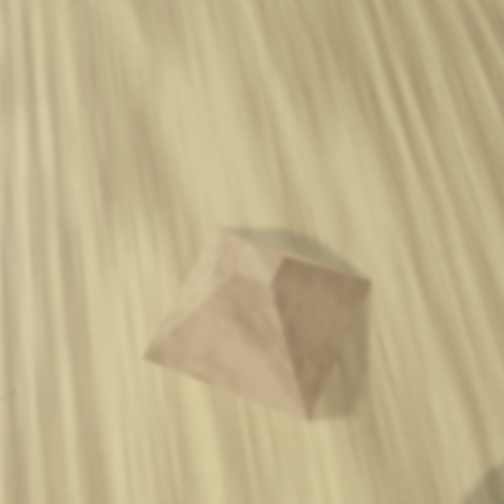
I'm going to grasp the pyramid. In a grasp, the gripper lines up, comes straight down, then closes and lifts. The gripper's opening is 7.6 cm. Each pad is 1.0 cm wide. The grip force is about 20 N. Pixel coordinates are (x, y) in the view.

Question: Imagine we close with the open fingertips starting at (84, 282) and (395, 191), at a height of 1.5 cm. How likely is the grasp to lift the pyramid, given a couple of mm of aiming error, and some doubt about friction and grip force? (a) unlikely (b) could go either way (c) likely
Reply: a
